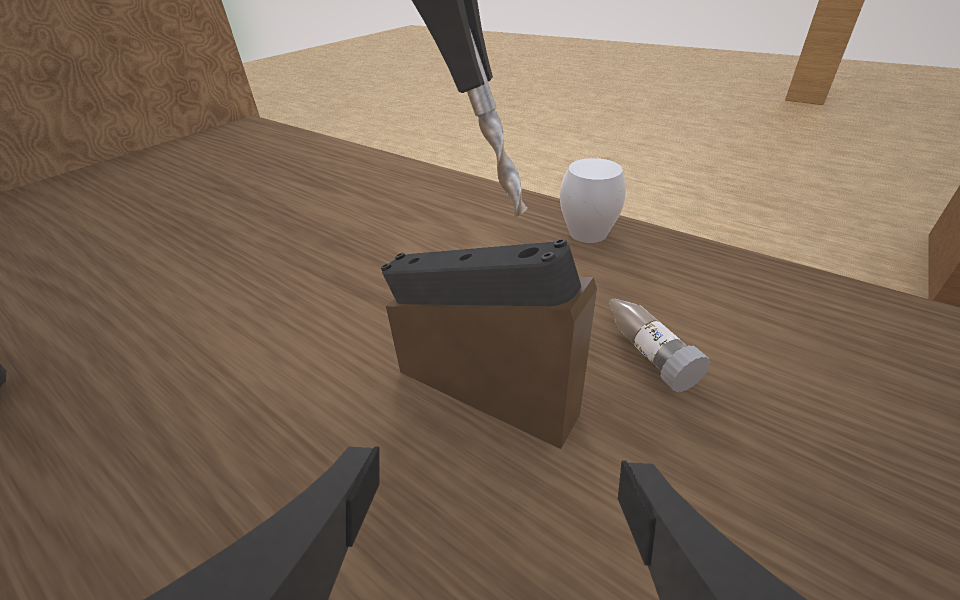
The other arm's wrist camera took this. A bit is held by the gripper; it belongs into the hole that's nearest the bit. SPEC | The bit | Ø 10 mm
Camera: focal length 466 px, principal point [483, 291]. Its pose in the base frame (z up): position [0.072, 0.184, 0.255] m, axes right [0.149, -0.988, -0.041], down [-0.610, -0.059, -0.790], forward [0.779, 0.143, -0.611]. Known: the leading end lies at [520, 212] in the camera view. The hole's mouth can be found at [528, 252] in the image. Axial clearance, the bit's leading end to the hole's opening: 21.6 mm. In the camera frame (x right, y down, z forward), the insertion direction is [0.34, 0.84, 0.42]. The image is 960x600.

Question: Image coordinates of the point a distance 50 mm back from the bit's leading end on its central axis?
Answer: [485, 109]

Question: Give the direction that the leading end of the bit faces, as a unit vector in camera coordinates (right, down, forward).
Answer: [0.35, 0.82, 0.45]

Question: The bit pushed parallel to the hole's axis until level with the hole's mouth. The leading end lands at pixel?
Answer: [534, 251]

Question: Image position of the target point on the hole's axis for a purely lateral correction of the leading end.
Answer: [515, 213]

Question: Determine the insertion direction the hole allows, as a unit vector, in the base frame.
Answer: [-0.14, -0.33, -0.93]

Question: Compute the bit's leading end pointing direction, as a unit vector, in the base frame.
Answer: [-0.10, -0.33, -0.94]

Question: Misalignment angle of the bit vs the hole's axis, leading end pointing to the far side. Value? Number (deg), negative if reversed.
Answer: 2

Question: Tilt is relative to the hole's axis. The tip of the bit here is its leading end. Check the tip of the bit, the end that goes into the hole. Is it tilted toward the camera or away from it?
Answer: Away from it

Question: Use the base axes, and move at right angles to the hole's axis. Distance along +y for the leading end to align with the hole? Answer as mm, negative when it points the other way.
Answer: 2.9
